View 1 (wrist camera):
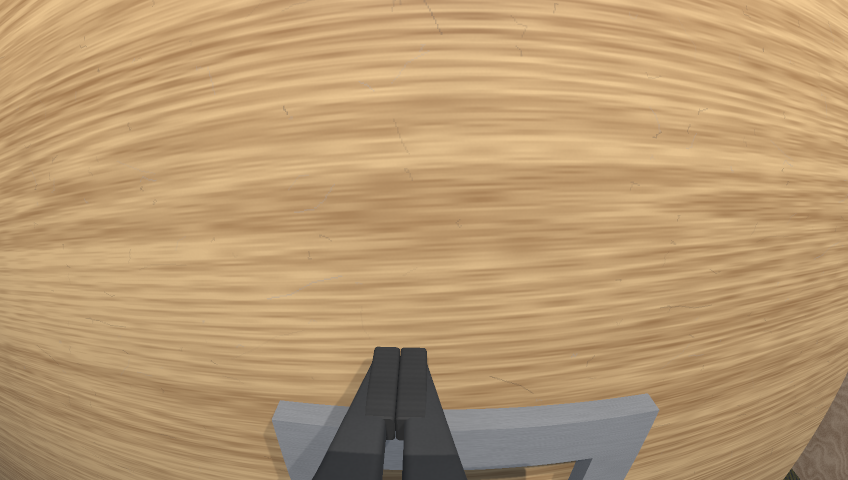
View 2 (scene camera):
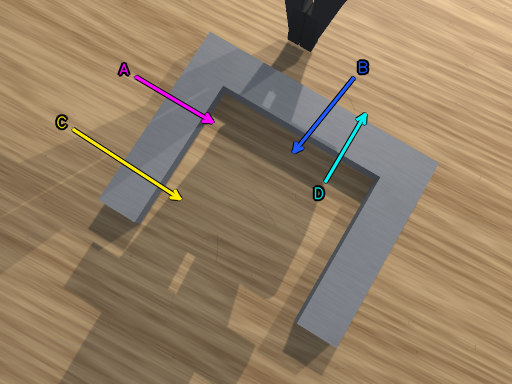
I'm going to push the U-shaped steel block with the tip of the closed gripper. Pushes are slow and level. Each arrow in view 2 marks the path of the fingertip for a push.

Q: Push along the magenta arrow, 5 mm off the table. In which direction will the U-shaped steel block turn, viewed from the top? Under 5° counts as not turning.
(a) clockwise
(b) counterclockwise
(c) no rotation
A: c
